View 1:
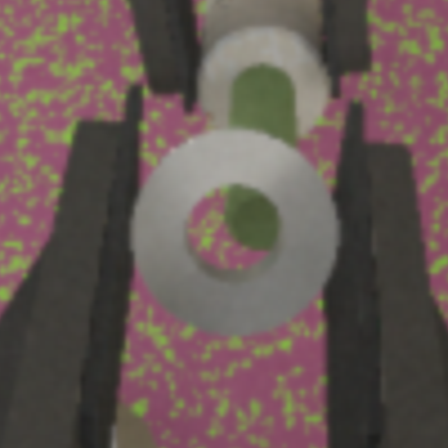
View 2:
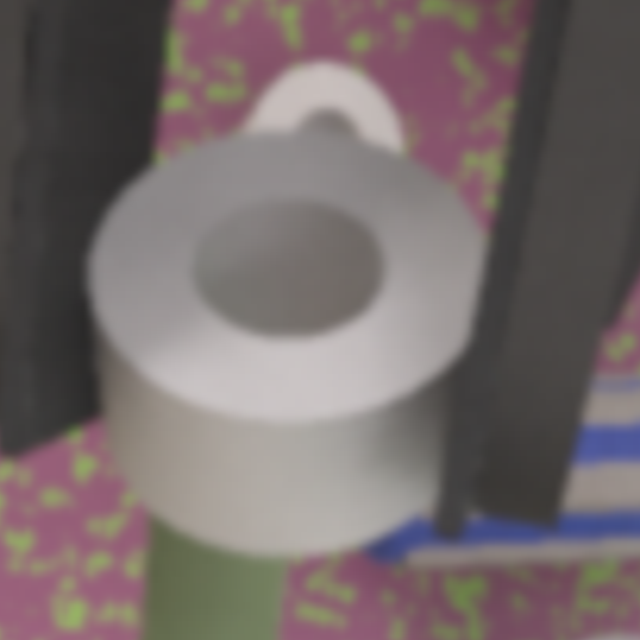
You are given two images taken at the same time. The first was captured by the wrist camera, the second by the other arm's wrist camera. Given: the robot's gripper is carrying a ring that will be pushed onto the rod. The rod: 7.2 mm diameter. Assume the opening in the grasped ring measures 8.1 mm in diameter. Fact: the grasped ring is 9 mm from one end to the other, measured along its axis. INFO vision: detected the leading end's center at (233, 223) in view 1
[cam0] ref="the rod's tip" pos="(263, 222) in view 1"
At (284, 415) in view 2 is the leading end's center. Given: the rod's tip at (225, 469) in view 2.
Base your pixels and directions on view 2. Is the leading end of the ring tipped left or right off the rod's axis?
right
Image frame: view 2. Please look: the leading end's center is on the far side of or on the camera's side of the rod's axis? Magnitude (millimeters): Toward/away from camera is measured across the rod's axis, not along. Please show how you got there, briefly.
View 2: leading end at (284, 415), rod at (225, 469)
View 1: leading end at (233, 223), rod at (263, 222)
Let g be the gap along the axis, d the offset away from view 2's camera, and s the offset to the right in view 2
s ≈ 2.5 mm
In view 2 it looks 2.6 mm out along the axis: 0.91 g + 0.42 d - 0.01 s = 2.6
In view 1 it looks 0.1 mm out along the axis: 0.5 g + 0.86 d + 0.06 s = 0.1
Solving: g = 4.0 mm, d = -2.4 mm
Final answer: 2.4 mm to the camera's side
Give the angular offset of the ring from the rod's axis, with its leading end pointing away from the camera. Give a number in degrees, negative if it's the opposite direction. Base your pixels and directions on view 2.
+24
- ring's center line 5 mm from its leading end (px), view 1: (234, 229)
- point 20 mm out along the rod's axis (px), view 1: (264, 351)
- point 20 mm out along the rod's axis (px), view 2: (272, 13)
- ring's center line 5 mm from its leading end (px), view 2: (287, 332)
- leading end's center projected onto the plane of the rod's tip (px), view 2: (274, 497)
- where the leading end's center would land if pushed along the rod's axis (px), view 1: (234, 201)
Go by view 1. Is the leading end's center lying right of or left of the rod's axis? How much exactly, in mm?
2.7 mm left
